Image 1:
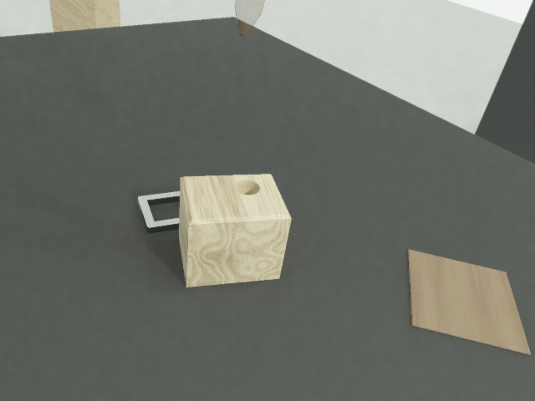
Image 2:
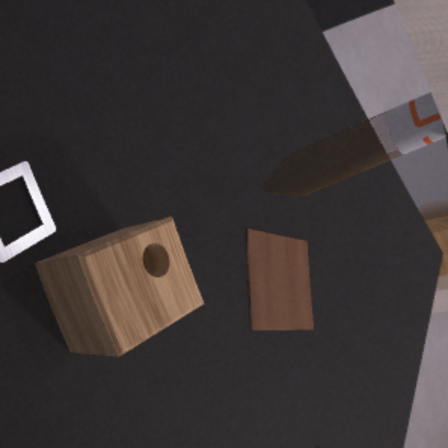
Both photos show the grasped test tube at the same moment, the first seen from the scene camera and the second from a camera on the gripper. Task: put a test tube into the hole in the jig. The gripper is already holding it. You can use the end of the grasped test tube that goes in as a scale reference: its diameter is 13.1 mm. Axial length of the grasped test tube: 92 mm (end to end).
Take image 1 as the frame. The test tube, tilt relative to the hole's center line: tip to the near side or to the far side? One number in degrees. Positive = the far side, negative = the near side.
-9

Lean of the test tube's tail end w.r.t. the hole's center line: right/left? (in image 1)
Right

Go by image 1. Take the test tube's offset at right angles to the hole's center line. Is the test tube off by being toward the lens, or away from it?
Away from the lens, 15.3 mm.

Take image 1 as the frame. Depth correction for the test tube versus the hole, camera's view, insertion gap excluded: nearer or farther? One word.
nearer
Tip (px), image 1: [242, 35]
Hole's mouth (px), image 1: [247, 187]
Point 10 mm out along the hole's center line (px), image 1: [248, 171]
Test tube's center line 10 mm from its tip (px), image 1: [247, 13]
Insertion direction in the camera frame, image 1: [-0.13, 0.80, 0.58]
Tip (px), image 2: [266, 188]
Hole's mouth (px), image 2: [156, 260]
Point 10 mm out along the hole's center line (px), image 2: [170, 257]
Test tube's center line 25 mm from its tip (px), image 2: [333, 158]
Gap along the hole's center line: 0.0764 m
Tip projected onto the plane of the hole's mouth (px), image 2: [130, 223]
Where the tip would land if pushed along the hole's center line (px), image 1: [229, 170]

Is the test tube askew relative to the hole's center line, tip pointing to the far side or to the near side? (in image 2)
Near side
